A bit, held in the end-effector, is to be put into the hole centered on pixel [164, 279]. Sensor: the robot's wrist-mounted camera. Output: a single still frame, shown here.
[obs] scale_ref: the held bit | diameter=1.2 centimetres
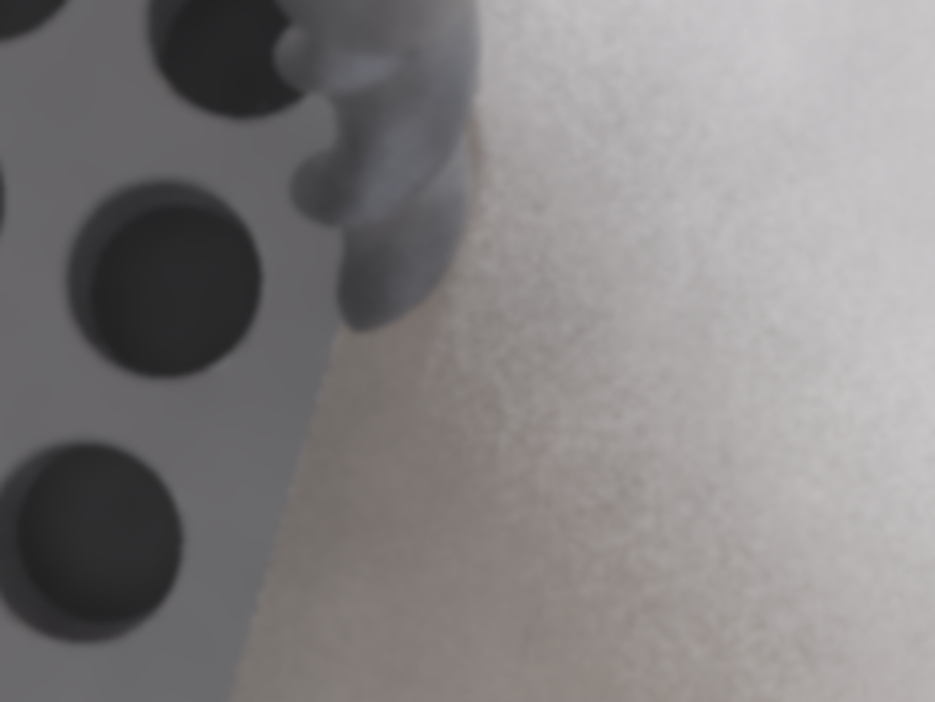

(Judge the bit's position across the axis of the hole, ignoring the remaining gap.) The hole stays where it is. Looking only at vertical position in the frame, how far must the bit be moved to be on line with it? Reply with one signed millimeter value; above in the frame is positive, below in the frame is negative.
-1.3 mm

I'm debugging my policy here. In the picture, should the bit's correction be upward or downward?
Downward

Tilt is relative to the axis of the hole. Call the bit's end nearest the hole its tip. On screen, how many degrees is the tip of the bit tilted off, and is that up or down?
11°, down

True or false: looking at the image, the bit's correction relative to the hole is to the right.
False

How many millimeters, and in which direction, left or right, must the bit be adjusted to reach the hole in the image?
15.7 mm, left
